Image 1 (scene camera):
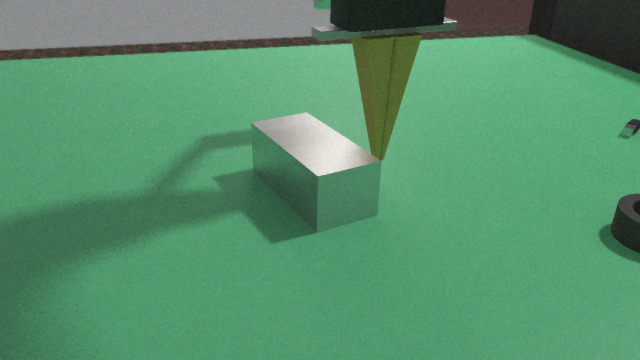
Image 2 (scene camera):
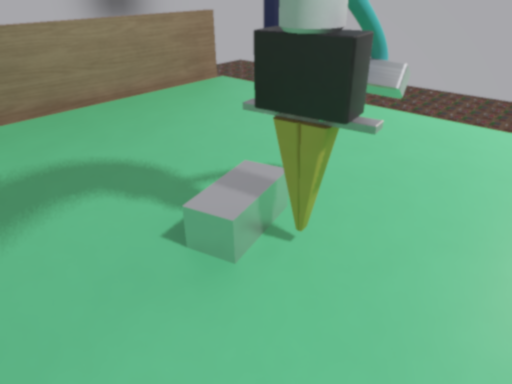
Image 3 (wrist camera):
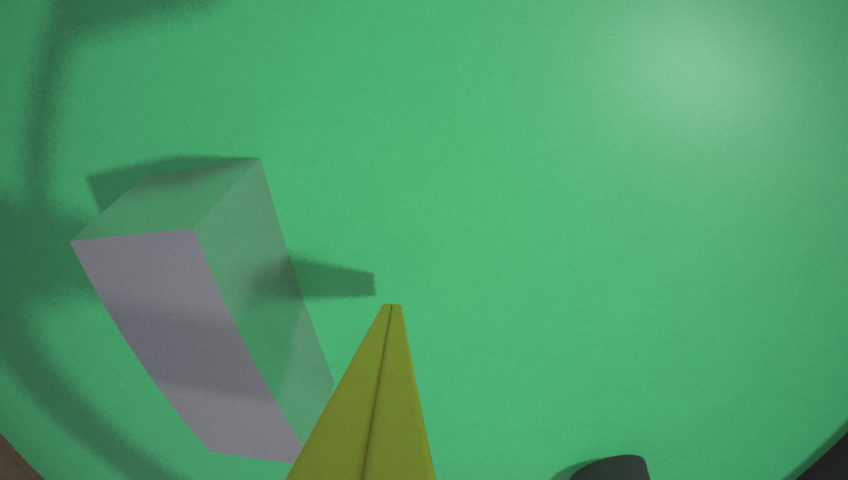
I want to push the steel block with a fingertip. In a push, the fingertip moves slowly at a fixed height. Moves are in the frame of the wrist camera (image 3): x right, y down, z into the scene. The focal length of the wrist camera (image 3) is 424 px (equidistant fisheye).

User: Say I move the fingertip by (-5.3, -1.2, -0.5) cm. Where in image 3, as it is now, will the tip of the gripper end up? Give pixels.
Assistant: (225, 271)

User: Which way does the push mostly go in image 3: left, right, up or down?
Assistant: left

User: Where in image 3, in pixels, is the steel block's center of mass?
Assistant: (222, 330)

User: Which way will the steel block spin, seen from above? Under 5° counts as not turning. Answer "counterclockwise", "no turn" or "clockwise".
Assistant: counterclockwise

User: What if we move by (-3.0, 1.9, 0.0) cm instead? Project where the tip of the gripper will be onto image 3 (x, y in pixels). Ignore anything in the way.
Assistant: (302, 368)
